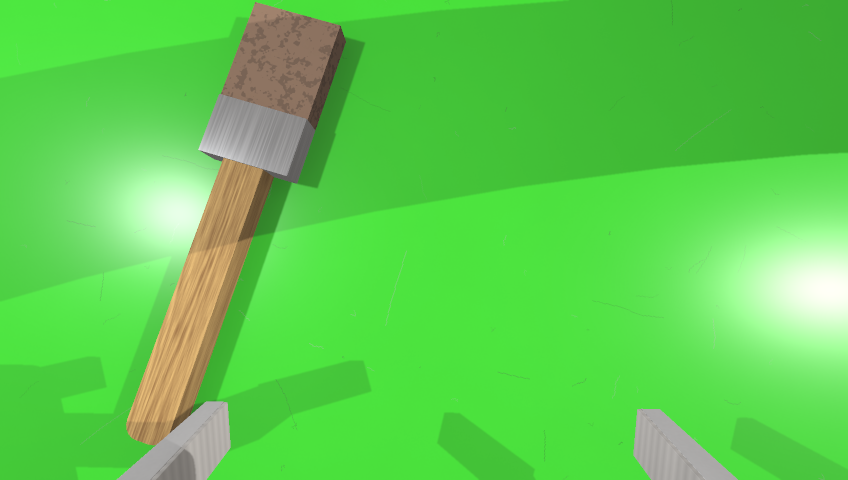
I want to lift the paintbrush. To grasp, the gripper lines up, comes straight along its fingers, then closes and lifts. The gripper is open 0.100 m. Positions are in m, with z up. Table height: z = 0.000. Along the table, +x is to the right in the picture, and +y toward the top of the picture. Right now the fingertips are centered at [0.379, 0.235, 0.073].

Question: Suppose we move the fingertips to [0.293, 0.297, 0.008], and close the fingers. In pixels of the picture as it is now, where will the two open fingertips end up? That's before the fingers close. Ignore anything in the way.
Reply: [113, 221] and [346, 223]

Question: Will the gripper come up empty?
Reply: No
